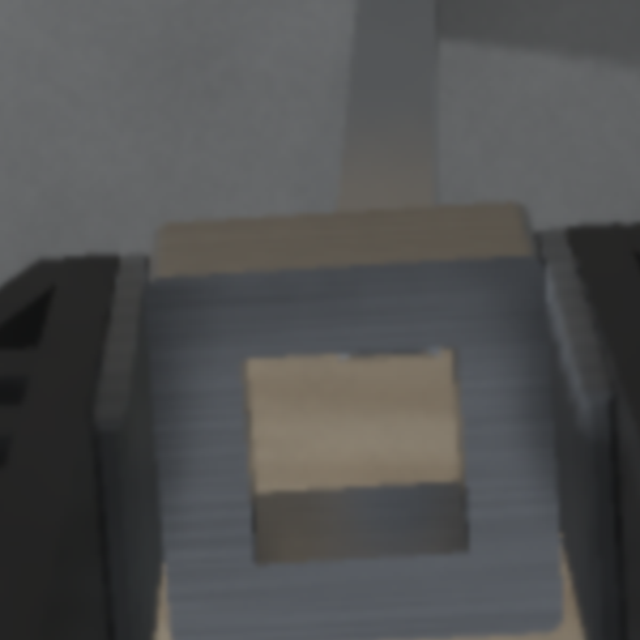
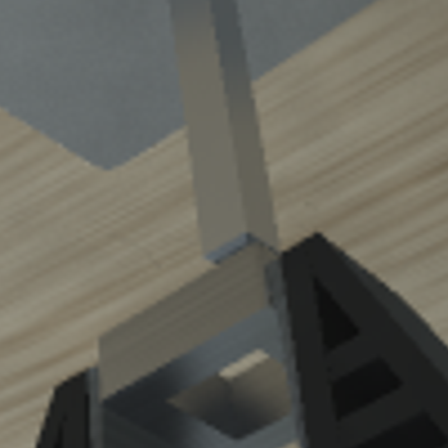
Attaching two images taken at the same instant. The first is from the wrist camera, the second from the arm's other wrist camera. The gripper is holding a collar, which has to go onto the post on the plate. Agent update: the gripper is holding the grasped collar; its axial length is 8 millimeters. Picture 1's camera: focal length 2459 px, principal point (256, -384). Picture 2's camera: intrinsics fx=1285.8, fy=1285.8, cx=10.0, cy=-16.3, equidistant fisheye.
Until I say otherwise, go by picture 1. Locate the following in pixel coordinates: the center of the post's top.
(386, 318)
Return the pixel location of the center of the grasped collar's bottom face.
(351, 390)
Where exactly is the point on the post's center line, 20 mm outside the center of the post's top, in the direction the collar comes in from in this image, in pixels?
(378, 498)
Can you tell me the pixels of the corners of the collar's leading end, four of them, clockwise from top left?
(150, 221), (529, 198), (548, 556), (177, 577)
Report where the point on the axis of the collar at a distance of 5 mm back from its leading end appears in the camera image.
(353, 428)
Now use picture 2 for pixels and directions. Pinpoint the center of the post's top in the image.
(242, 260)
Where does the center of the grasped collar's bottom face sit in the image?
(238, 333)
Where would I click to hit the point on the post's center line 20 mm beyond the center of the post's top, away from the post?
(264, 421)
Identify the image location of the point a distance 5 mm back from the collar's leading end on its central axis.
(243, 371)
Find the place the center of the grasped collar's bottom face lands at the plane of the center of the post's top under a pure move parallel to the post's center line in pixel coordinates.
(229, 267)
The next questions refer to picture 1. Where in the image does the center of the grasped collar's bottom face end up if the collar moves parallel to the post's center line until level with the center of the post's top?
(356, 319)
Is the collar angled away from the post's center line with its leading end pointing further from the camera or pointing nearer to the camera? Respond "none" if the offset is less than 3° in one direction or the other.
further
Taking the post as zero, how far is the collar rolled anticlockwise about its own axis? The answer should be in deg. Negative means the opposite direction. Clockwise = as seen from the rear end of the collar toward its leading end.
-1
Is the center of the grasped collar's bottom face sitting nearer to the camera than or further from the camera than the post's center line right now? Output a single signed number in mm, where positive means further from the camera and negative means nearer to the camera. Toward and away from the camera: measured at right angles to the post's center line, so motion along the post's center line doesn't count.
+0.2
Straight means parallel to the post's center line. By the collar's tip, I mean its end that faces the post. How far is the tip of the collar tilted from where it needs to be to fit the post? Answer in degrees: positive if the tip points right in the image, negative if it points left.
-3°
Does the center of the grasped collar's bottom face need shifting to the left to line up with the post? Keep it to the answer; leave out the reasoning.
no
